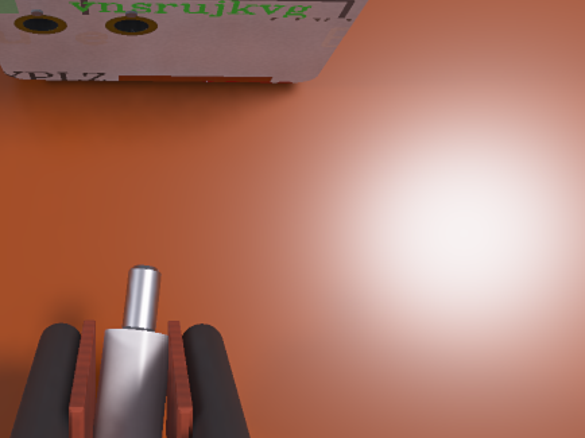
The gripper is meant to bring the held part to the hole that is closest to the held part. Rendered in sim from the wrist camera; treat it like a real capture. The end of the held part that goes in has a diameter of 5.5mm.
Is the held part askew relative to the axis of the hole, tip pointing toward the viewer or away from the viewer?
away

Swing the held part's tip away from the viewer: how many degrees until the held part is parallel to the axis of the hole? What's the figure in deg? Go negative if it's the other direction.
-6

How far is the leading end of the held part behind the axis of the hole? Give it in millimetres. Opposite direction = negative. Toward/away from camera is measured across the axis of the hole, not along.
+3.7

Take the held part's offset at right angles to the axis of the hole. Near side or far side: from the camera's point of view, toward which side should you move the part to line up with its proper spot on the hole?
Near side

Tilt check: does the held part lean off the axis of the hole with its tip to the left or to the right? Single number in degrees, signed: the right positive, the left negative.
+6

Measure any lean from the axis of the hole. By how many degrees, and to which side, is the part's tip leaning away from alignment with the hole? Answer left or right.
6 degrees, right

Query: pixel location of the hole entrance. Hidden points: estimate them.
[131, 25]

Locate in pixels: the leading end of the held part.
[145, 267]

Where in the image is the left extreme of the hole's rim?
[113, 25]

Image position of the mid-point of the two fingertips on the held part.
[131, 377]

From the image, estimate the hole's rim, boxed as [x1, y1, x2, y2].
[113, 19, 148, 32]

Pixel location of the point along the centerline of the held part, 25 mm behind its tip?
[128, 424]

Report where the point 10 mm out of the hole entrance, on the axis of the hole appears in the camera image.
[130, 81]

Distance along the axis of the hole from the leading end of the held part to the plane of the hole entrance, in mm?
41.0 mm

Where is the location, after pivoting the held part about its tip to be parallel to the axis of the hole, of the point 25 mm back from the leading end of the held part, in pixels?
[144, 424]

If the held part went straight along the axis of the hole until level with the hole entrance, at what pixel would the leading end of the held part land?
[147, 33]
